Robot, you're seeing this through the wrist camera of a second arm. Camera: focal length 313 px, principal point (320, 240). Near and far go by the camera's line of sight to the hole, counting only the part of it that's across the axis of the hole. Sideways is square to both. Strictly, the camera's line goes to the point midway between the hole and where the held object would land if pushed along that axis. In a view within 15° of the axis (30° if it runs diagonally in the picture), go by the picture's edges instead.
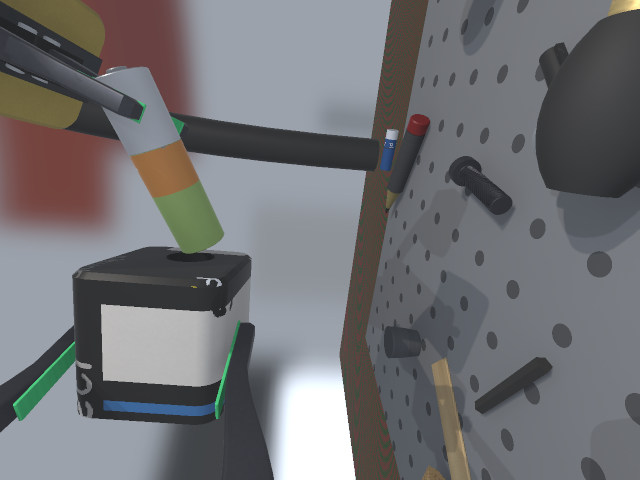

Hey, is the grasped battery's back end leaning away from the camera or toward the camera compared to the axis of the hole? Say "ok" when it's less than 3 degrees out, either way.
toward

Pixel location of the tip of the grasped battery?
(203, 242)

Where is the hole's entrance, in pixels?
(191, 256)

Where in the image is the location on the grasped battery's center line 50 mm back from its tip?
(118, 74)

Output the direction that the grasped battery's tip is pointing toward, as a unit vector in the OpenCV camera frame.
[0.25, 0.85, 0.47]

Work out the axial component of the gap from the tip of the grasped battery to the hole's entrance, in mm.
4.8 mm

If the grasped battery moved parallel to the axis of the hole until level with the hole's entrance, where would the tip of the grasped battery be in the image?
(203, 256)

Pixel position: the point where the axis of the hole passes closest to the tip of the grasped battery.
(191, 242)

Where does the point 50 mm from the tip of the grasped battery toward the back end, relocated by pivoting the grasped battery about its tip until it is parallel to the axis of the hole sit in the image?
(207, 79)
